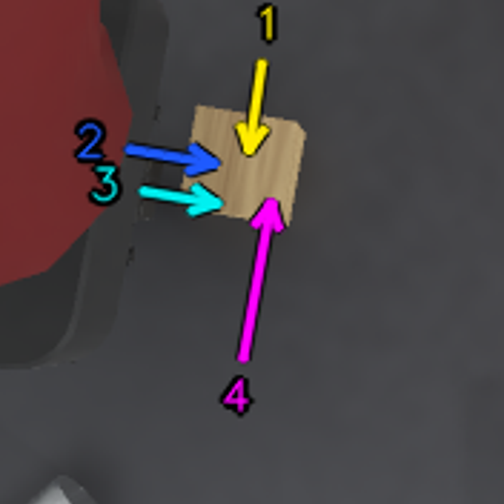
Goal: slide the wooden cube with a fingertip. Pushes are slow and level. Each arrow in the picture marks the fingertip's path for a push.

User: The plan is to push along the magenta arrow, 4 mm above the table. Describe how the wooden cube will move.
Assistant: It slides, and turns counterclockwise by about 15° (seen from above).

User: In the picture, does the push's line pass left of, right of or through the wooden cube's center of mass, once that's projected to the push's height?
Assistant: Right of it

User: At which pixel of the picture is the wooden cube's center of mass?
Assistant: [244, 167]

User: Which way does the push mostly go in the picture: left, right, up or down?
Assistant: up
